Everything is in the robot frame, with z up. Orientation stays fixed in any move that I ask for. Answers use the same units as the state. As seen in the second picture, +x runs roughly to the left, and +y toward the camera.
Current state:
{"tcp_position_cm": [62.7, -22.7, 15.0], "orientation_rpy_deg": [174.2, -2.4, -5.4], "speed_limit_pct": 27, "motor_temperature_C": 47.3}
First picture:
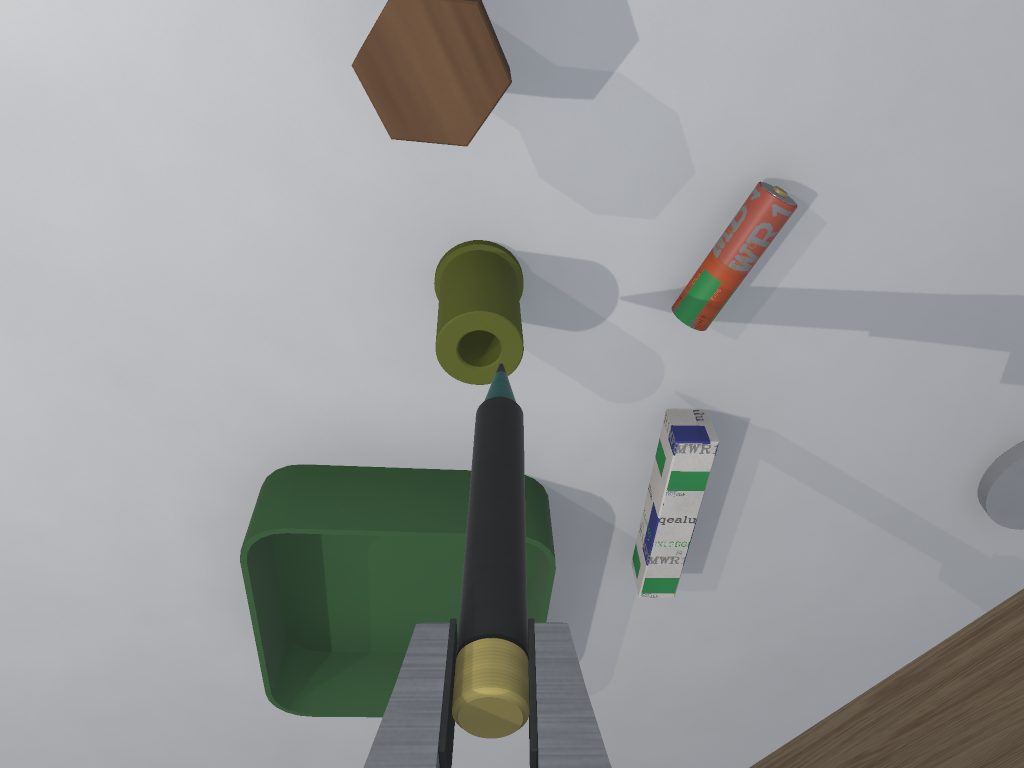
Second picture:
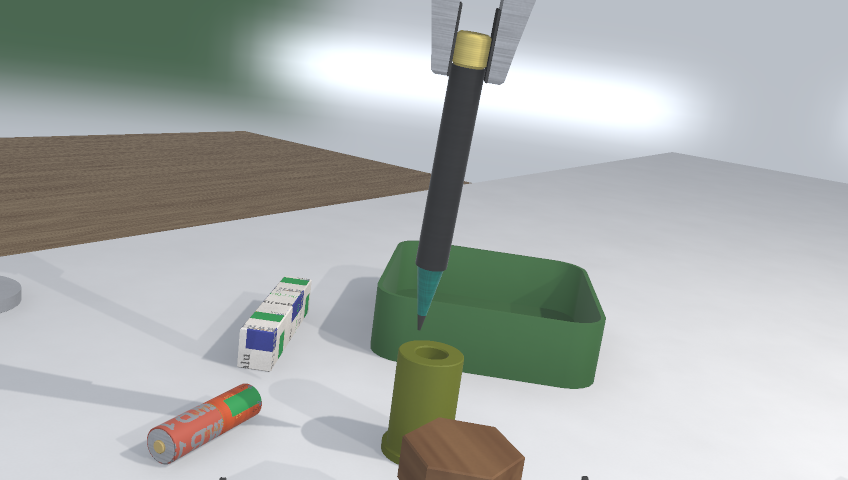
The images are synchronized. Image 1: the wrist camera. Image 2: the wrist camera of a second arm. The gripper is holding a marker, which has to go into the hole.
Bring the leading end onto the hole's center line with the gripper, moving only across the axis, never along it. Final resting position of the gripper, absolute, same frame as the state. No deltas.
[62.1, -22.7, 15.0]
